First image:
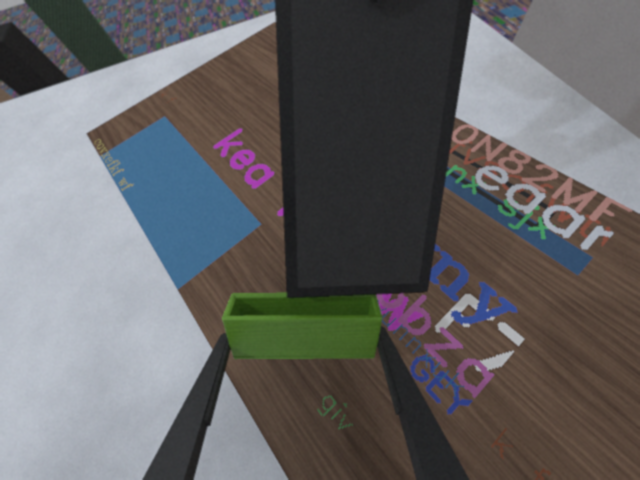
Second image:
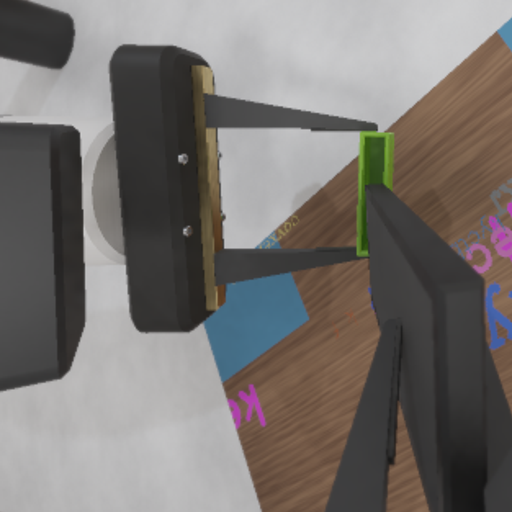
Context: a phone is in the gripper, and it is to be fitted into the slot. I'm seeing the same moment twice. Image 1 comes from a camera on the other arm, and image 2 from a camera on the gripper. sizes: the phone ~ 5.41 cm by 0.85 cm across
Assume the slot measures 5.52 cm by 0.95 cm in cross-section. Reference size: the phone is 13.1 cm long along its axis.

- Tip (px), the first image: (356, 291)
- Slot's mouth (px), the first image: (303, 304)
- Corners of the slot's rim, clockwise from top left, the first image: (235, 296), (371, 295), (376, 313), (228, 314)
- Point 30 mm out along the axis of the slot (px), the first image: (300, 239)
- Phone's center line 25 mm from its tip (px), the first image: (359, 230)
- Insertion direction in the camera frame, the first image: [-0.01, 0.85, 0.53]
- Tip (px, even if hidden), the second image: (376, 240)
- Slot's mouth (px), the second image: (372, 195)
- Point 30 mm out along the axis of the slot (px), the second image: (362, 206)
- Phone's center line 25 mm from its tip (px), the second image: (383, 256)
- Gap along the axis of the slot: 4 mm
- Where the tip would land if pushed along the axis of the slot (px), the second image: (377, 238)
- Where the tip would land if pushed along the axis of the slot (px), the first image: (355, 298)
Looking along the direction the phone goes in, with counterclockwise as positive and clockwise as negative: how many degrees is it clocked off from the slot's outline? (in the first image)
4°
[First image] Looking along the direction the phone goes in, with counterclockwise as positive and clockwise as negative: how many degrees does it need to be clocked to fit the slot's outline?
-4°
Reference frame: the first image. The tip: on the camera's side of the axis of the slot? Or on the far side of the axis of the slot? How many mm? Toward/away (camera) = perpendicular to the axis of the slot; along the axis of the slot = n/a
4 mm to the far side
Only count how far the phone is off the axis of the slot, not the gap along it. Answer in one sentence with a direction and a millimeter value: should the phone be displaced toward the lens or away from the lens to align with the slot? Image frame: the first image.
It should be displaced 4 mm toward the lens.
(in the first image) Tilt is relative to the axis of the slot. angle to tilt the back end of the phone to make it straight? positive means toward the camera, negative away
+14°
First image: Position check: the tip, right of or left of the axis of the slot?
Right
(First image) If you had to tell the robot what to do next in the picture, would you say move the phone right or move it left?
I'd say move it left.
